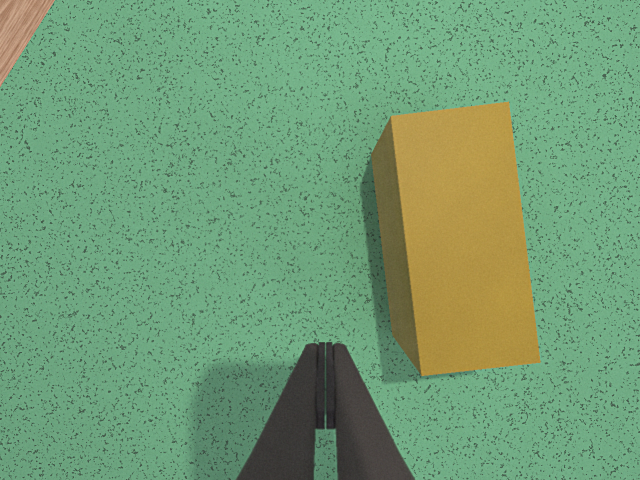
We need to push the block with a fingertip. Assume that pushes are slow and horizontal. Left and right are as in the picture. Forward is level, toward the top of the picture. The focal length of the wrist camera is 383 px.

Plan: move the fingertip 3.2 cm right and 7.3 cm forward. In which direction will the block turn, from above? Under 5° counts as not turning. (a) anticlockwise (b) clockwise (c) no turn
b

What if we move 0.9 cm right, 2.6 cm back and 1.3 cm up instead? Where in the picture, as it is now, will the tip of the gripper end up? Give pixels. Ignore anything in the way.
[354, 444]

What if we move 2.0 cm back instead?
[325, 406]
